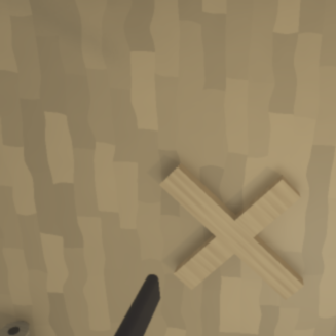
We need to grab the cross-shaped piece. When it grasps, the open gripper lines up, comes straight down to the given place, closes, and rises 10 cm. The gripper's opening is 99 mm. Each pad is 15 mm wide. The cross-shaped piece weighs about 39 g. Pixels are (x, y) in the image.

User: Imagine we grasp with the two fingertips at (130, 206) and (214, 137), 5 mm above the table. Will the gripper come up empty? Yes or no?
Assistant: No
